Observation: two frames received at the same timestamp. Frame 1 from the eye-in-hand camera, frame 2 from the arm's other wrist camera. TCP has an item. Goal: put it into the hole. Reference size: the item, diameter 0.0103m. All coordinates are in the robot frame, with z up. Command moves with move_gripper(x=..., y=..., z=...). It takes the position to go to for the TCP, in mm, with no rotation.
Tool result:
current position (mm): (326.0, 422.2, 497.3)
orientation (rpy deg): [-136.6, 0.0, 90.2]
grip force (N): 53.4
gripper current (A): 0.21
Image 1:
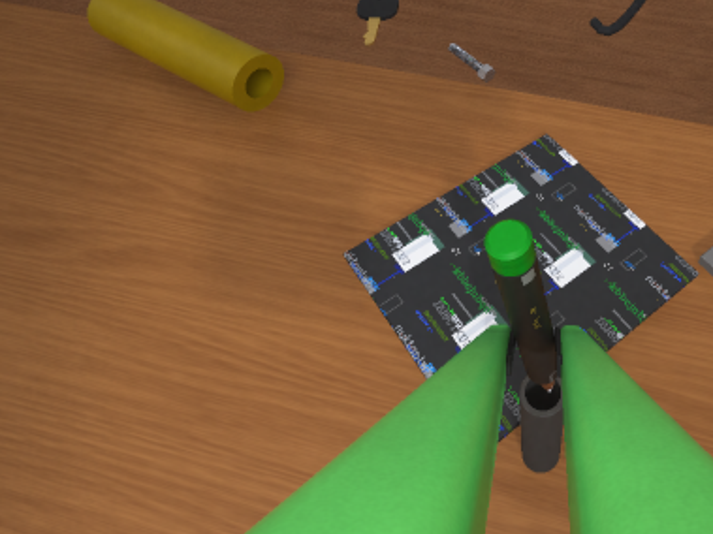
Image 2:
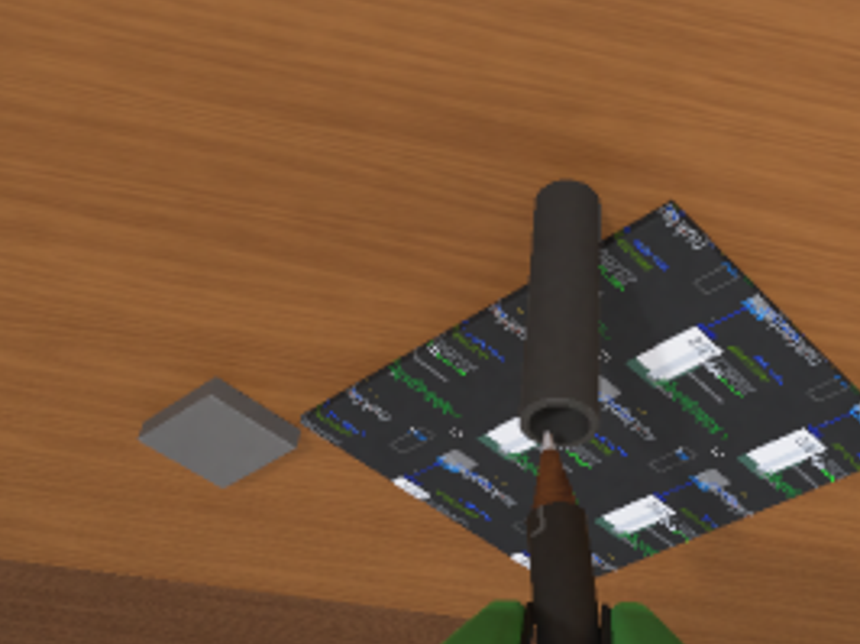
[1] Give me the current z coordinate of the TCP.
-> 497.3
